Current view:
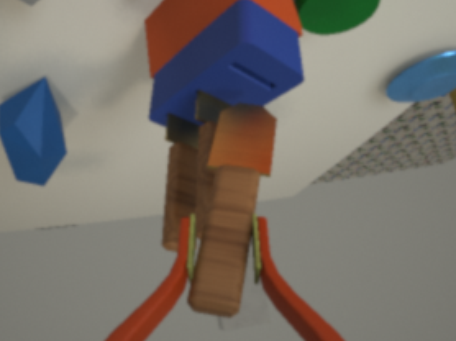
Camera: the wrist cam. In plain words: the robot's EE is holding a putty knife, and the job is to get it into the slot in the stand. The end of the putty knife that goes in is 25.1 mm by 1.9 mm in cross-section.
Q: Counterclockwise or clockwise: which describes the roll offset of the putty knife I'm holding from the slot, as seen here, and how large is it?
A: Counterclockwise, 40°.

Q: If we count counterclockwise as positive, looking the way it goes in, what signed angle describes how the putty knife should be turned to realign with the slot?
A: -40°

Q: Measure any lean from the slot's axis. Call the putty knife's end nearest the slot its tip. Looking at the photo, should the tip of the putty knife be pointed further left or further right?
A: It should be pointed further left.

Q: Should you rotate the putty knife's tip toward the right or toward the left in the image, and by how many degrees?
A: Toward the left, 8°

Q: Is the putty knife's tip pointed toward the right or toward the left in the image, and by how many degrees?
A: Toward the right, 8°

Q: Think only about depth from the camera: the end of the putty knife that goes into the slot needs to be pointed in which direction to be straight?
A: Toward the camera

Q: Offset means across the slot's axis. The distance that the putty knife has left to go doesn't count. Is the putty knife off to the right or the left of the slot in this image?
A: The left

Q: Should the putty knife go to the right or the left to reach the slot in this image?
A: The right

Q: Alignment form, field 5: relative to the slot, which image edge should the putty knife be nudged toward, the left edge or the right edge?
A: Right edge
